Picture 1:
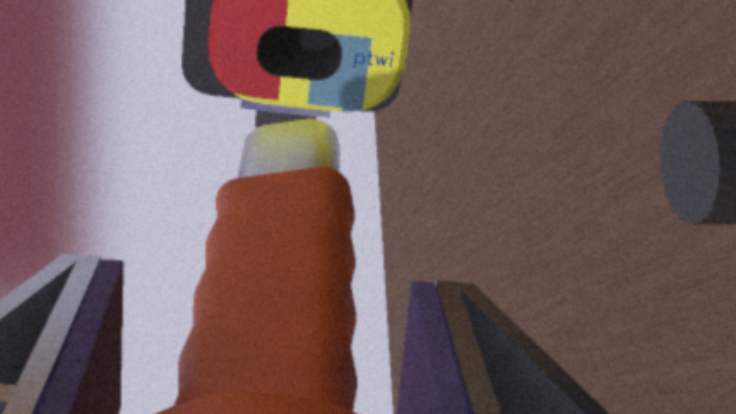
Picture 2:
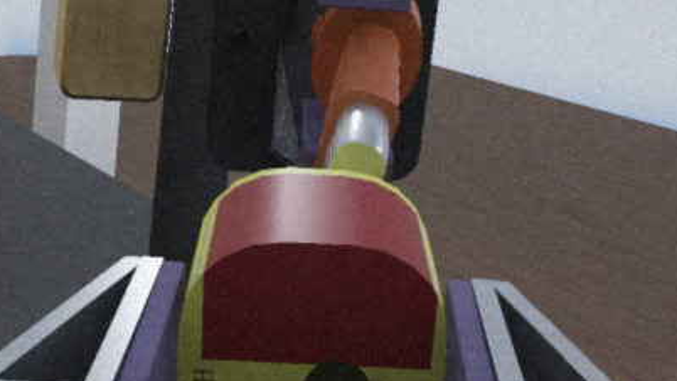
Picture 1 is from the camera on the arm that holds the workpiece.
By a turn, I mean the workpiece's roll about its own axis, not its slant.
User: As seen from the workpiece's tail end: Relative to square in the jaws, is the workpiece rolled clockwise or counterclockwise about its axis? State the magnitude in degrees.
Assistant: counterclockwise, 14.3°
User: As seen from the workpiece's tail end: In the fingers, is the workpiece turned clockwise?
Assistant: no
